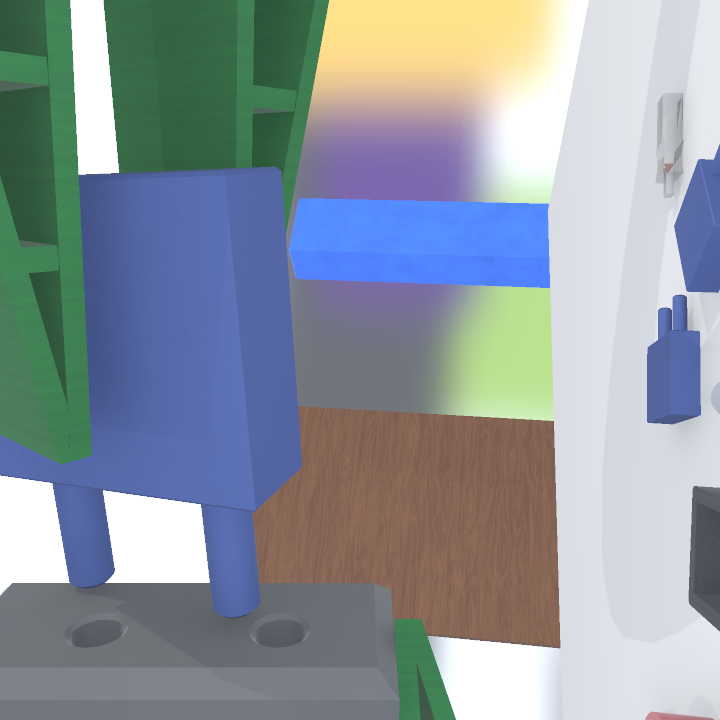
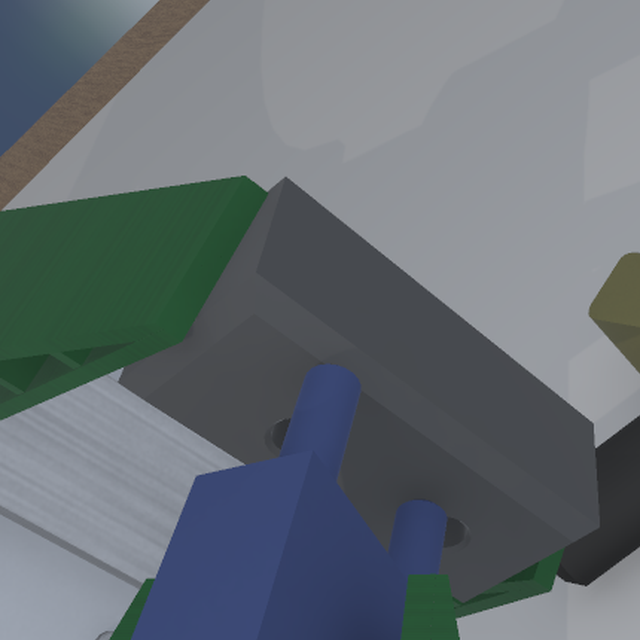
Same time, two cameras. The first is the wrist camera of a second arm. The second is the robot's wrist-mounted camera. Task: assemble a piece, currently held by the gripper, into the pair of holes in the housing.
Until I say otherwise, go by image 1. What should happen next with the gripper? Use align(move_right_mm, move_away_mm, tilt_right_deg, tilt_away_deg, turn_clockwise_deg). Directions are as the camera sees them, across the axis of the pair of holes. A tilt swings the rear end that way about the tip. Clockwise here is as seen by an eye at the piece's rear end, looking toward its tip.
align(2.6, -6.8, 3, 2, -21)
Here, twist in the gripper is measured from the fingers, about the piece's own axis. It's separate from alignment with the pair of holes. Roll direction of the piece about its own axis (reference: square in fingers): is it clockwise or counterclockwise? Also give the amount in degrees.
19.4° counterclockwise
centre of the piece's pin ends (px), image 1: (162, 592)
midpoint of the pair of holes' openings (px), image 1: (188, 629)
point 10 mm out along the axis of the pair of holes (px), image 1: (183, 542)
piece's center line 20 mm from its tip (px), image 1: (139, 427)
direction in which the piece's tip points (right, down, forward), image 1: [0.04, 0.96, 0.27]
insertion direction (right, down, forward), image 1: [0.00, 0.98, 0.22]
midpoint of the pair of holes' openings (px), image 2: (372, 490)
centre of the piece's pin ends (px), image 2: (380, 449)
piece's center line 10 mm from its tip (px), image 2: (360, 535)
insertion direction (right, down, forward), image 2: [-0.01, -0.60, 0.80]
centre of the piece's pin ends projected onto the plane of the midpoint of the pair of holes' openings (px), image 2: (381, 441)
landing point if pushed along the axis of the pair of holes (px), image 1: (162, 599)
